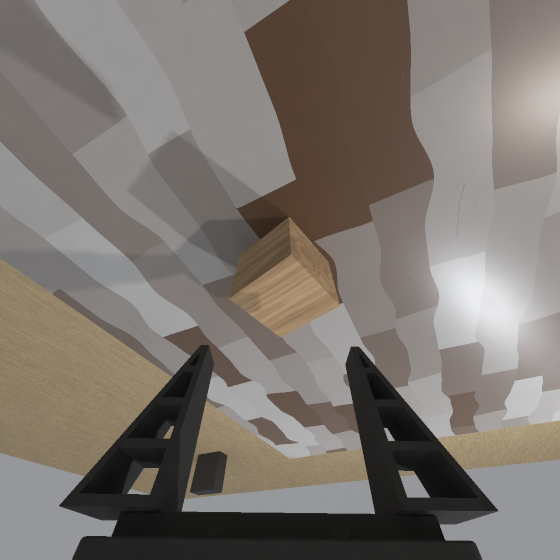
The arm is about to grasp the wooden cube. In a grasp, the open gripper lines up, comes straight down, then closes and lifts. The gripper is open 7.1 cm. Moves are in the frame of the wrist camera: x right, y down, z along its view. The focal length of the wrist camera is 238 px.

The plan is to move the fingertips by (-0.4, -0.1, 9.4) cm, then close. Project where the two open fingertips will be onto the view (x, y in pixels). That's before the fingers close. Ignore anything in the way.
(236, 321) and (314, 322)

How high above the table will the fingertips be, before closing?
2.5 cm

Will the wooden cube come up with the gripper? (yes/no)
no

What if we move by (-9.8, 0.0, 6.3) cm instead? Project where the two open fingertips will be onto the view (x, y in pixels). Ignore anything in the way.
(109, 329) and (199, 330)

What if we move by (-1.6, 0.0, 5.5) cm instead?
(210, 331) and (305, 332)

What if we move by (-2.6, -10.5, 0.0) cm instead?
(160, 153) and (297, 154)

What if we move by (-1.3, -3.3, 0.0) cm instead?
(187, 291) and (323, 293)
